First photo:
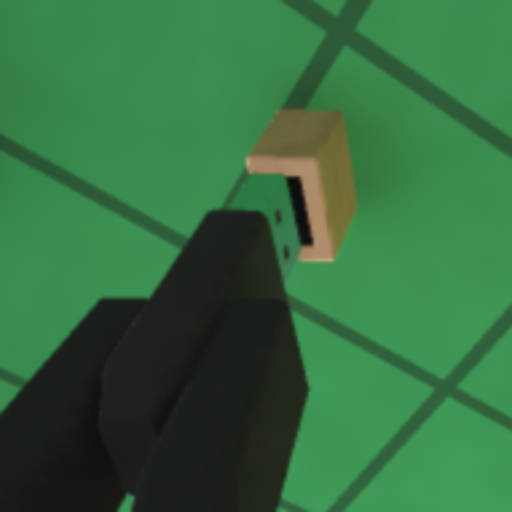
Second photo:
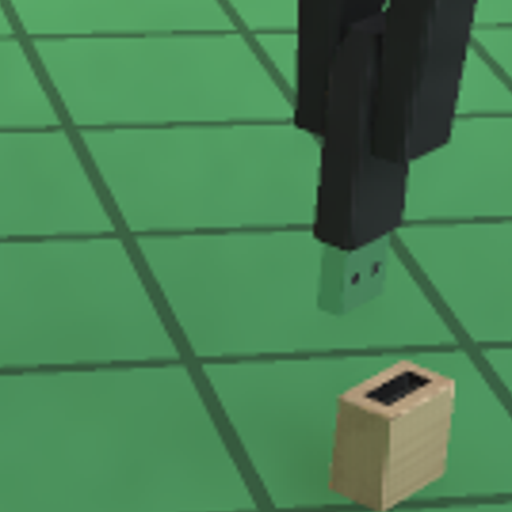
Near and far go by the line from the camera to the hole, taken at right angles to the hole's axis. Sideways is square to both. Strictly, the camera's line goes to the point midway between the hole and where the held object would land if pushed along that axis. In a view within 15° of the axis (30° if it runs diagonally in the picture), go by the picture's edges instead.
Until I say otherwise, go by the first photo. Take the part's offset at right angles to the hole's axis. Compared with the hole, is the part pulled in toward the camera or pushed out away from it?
Pulled in

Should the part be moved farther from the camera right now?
Yes
